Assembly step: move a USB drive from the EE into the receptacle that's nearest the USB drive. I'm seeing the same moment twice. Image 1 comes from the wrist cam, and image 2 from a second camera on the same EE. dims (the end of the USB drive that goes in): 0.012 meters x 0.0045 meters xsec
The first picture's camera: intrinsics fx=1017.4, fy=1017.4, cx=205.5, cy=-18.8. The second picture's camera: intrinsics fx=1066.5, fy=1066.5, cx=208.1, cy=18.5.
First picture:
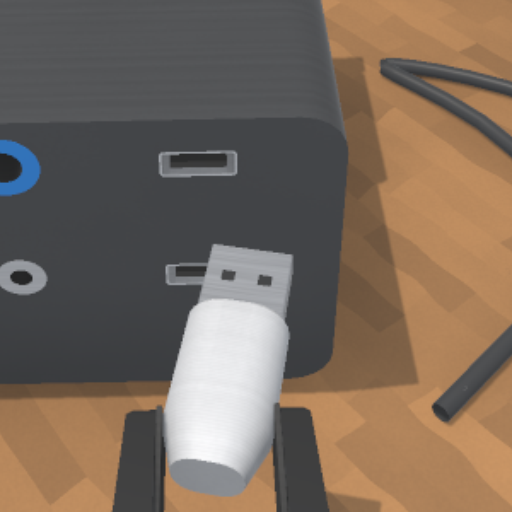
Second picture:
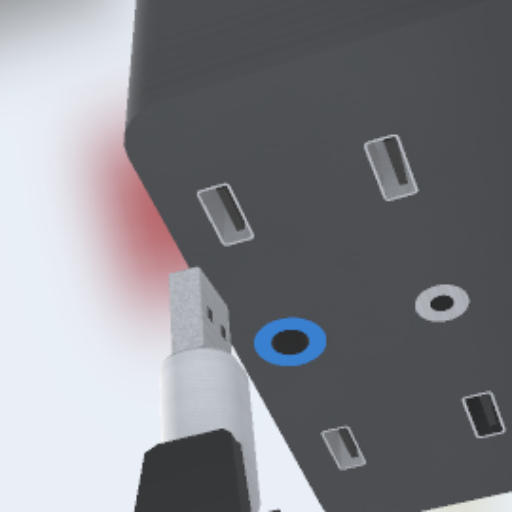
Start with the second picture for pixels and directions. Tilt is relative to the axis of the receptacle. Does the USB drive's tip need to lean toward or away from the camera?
It needs to lean away from the camera.
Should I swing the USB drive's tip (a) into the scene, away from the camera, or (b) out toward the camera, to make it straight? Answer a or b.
a
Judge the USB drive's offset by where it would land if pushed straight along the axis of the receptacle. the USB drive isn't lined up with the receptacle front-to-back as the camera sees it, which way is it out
forward, toward the camera
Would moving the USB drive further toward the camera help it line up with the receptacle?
No
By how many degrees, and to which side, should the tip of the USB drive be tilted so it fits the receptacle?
2.9° to the right
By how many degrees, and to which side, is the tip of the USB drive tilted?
2.9° to the left
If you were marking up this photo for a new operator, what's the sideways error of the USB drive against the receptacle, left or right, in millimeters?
Left, 4.3 mm
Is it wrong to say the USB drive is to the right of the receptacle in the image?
Yes
